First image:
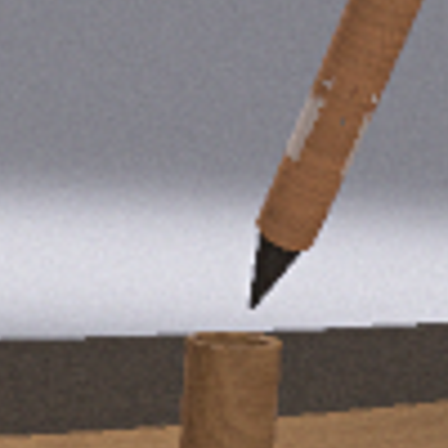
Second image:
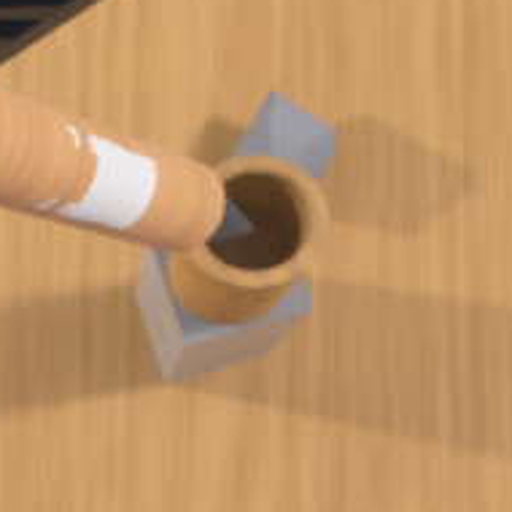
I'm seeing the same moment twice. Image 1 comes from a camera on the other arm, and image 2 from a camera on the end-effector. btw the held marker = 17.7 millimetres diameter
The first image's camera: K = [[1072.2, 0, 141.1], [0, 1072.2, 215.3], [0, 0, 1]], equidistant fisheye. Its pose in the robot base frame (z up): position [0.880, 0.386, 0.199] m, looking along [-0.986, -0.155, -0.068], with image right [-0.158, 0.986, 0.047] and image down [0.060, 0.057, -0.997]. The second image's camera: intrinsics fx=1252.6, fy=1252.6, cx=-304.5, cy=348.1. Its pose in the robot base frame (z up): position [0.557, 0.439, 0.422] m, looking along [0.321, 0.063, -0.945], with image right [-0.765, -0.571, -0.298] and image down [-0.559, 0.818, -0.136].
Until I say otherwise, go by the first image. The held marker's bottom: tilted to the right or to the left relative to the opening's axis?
Left

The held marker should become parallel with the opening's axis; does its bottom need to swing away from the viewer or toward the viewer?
Toward
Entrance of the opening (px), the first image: (233,339)
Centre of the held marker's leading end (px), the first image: (251,307)
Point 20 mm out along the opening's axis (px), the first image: (237,272)
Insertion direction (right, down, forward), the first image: [-0.05, 1.00, 0.07]
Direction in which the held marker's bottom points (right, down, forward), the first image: [-0.29, 0.81, 0.52]
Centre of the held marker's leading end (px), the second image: (248,229)
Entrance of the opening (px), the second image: (254,220)
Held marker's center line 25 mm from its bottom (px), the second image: (186,209)
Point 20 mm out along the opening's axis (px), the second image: (267,196)
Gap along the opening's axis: 9.8 mm
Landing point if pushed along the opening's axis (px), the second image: (242,239)
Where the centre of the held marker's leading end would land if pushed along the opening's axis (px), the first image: (249,340)
